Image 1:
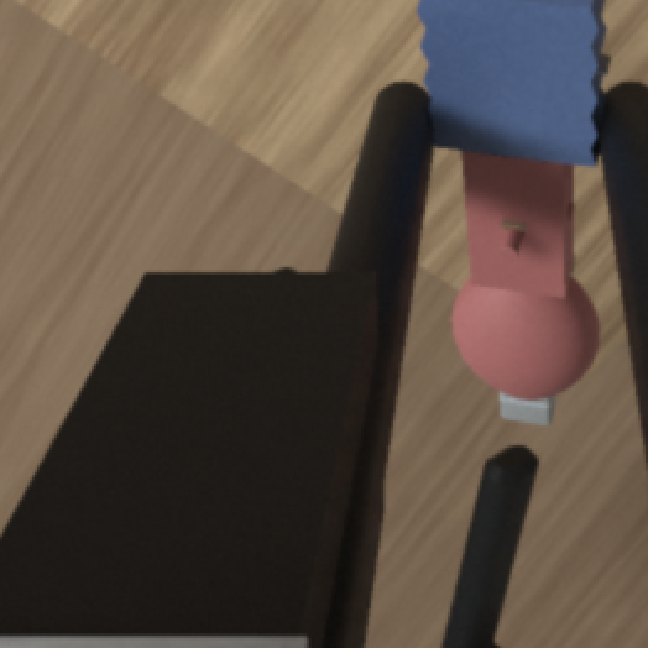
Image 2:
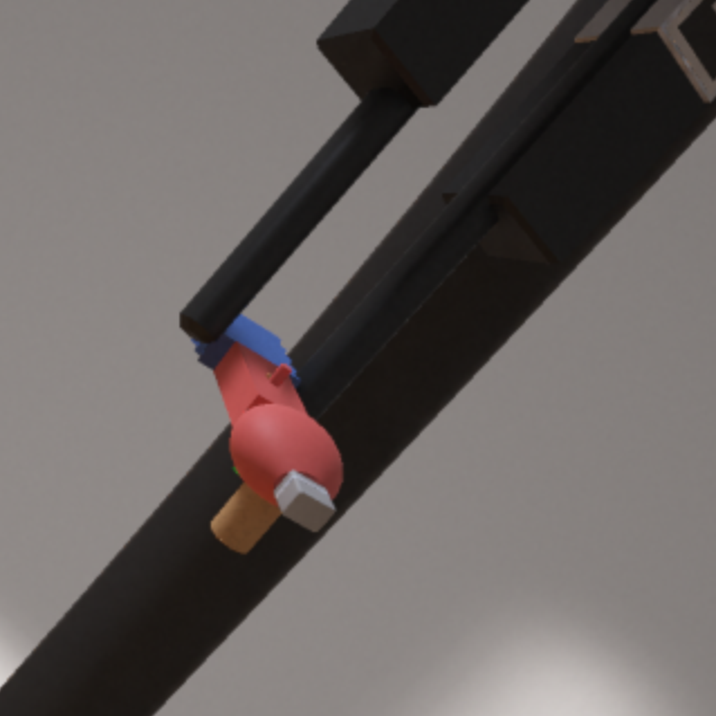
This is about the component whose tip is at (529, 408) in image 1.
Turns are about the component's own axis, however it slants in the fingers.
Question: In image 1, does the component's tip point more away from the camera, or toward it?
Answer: away

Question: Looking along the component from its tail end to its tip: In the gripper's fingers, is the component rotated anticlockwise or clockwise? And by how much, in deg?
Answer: clockwise, 12 degrees
